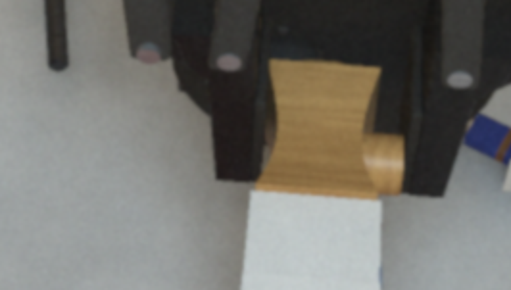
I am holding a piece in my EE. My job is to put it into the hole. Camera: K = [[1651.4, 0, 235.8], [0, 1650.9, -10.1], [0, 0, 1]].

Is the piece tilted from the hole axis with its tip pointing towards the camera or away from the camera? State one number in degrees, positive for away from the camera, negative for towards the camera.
8

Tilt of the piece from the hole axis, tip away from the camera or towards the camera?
away

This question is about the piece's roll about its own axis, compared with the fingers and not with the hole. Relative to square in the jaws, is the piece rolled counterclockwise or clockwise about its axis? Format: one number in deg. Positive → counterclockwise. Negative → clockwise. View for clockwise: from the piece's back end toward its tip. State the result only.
0

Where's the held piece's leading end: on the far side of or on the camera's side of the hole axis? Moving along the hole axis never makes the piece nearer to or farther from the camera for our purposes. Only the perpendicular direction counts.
far side

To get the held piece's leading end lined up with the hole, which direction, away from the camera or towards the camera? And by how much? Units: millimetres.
towards, 5.1 mm

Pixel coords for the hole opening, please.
[281, 53]

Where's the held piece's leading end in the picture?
[322, 73]

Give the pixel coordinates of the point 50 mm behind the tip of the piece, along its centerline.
[311, 258]

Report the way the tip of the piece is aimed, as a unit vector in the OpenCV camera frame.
[0.08, -0.69, 0.72]

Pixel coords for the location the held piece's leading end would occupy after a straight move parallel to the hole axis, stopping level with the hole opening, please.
[322, 70]

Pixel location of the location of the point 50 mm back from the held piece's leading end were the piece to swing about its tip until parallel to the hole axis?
[309, 278]

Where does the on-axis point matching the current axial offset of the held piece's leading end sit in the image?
[281, 56]
